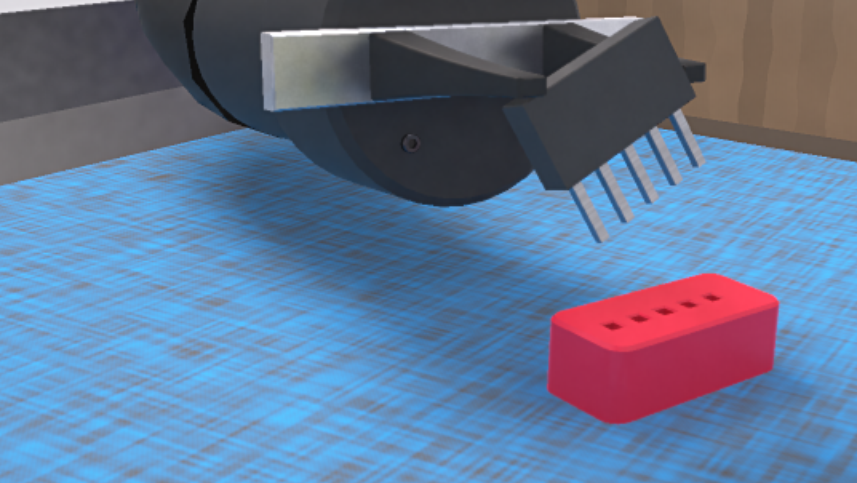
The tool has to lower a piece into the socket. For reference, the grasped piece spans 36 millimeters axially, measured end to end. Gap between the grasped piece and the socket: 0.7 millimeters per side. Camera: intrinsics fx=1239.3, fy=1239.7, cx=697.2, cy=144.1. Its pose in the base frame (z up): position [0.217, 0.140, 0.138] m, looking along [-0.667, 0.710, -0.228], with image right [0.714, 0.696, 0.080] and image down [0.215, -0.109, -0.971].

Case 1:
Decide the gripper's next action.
Swing the piece's tail end 29 degrees right and 6 degrees farther from the camera, pivoting on its bottom. Twist it 4 degrees counterclockwise, as seen from its tail end. Move the piece 4.6 mm right and 1.3 mm closer to the camera. Then guide it straight in.

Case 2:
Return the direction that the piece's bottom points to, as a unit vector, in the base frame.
[0.29, 0.40, -0.87]

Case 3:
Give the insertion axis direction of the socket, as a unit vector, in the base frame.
[0.00, 0.00, -1.00]

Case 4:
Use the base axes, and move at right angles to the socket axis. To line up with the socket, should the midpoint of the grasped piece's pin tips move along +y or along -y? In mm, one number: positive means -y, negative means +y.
-2.3

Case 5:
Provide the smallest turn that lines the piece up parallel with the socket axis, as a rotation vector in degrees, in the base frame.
[-24, 17, 0]
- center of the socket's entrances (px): [664, 310]
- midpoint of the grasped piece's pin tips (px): [652, 201]
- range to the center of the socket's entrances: 28.9 cm
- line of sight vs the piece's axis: 71 degrees
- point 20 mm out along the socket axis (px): [671, 227]
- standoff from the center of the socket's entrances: 25.6 mm
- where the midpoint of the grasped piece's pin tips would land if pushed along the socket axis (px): [644, 306]
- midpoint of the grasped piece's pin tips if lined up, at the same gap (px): [672, 204]
